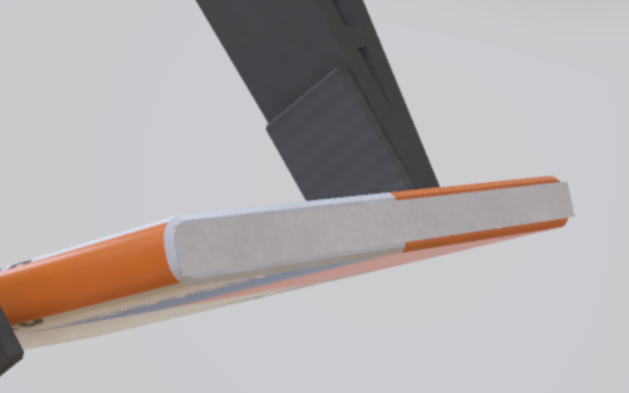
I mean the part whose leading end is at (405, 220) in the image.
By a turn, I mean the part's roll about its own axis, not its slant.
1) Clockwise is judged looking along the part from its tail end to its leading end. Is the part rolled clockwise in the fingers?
no
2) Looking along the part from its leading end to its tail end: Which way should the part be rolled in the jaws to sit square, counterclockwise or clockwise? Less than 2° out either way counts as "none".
counterclockwise
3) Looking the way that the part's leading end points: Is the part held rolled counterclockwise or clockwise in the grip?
counterclockwise
